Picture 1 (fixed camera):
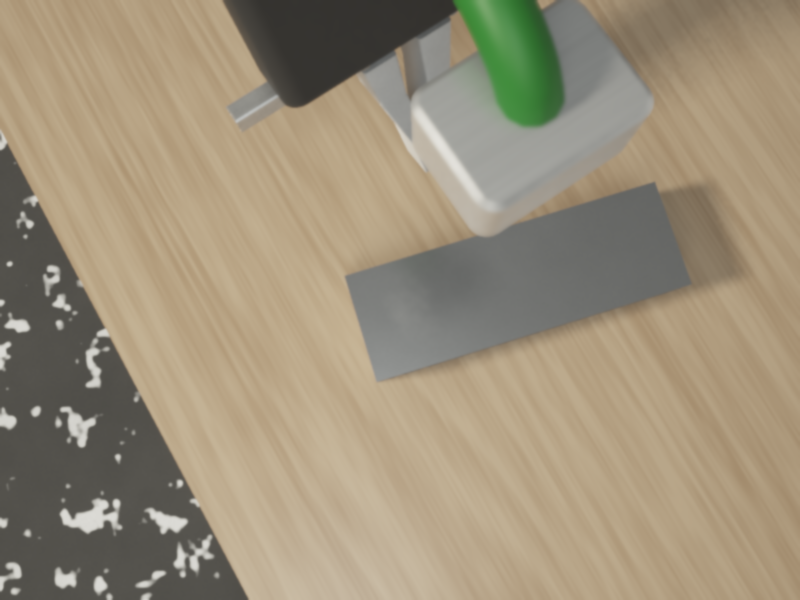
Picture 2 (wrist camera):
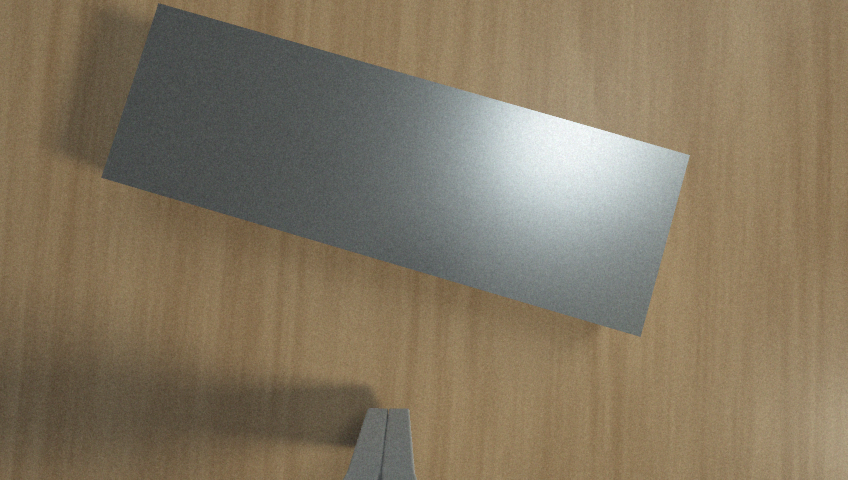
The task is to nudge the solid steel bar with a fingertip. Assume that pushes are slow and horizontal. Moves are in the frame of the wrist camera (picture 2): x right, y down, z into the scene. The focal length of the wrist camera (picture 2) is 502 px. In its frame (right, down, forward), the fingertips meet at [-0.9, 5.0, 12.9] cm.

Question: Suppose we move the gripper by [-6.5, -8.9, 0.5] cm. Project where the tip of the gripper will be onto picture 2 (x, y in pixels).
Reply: [147, 94]

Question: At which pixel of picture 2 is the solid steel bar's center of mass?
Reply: [397, 175]

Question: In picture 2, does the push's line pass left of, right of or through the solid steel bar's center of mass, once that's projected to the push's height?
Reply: Left of it

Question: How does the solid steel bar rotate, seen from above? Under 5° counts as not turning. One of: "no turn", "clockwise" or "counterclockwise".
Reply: clockwise
